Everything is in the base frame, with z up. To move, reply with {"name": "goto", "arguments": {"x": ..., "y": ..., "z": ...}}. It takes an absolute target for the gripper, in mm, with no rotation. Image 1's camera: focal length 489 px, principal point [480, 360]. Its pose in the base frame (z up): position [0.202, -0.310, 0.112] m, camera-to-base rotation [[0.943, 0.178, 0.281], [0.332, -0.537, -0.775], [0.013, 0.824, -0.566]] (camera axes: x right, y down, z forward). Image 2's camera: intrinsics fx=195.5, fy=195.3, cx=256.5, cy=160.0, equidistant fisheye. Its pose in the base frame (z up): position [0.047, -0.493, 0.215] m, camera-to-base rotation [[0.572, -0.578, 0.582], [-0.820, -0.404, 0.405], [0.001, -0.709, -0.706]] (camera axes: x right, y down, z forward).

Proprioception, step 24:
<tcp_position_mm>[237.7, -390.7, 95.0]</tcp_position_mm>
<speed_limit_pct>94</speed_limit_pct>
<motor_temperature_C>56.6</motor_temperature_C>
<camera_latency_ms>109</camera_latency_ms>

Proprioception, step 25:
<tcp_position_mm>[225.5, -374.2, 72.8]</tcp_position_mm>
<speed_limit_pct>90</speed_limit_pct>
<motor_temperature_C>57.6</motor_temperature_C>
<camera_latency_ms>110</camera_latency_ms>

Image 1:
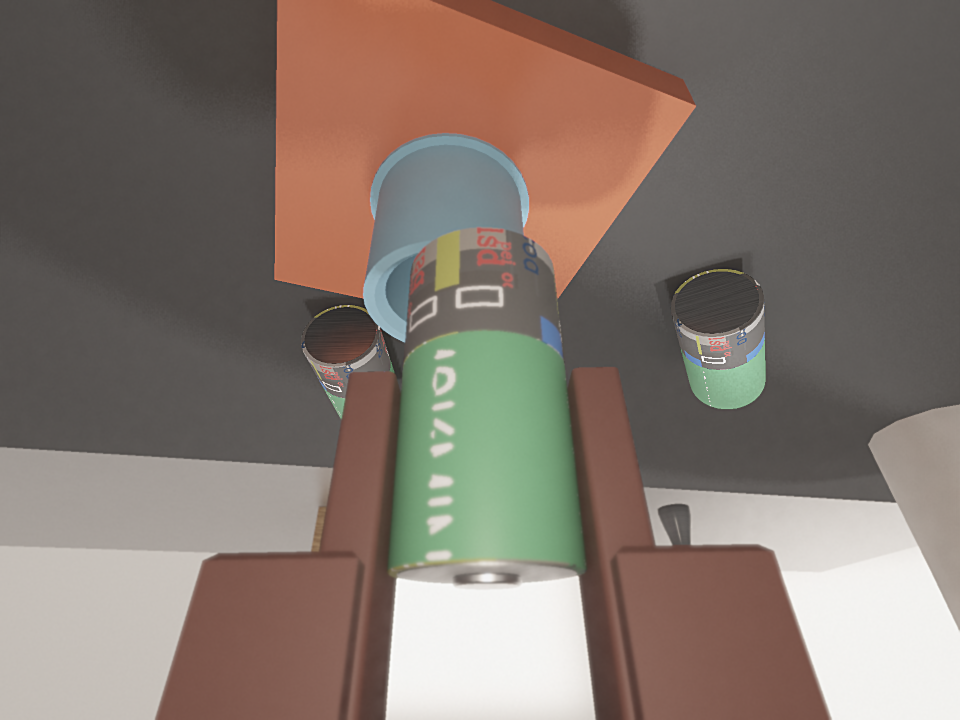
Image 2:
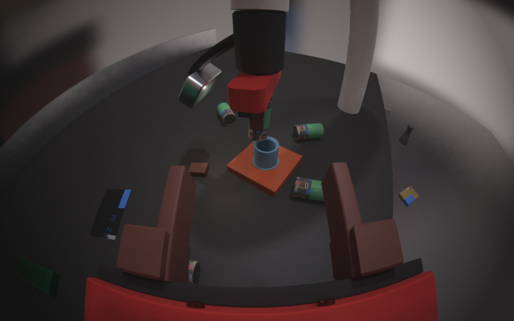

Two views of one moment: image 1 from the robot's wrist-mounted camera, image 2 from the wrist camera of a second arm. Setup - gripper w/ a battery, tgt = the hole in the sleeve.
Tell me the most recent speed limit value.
90%

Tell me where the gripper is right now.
[225.5, -374.2, 72.8]
